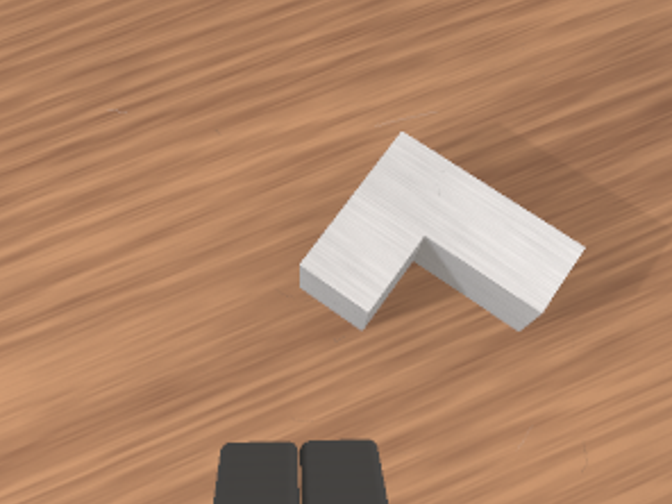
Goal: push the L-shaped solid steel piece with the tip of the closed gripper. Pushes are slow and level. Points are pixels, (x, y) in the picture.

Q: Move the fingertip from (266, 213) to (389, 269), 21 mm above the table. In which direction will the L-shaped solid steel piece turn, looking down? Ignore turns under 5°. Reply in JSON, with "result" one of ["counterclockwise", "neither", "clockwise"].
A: {"result": "counterclockwise"}
